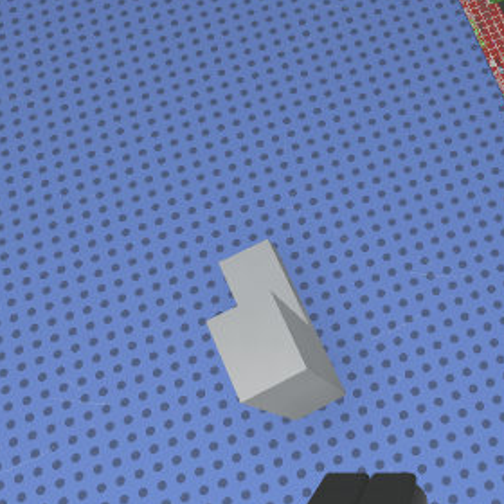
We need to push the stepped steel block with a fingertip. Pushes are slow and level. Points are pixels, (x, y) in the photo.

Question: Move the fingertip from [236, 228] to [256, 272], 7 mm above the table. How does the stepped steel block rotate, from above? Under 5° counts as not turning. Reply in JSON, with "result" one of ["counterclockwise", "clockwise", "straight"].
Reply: {"result": "straight"}
